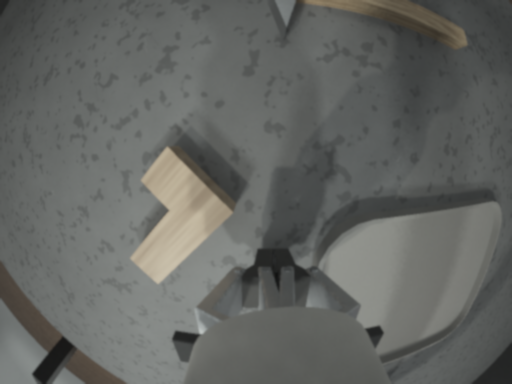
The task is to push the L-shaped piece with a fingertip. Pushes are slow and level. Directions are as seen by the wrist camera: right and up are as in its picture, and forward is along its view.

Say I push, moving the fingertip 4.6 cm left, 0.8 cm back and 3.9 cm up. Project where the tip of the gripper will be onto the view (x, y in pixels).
(203, 208)

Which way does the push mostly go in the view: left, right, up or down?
left

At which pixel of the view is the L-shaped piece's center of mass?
(177, 220)

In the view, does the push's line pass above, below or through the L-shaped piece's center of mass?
Above it

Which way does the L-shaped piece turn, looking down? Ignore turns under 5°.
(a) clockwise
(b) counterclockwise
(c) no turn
b

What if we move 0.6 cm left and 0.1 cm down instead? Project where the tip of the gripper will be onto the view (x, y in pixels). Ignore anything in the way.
(263, 265)

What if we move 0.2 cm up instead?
(273, 260)
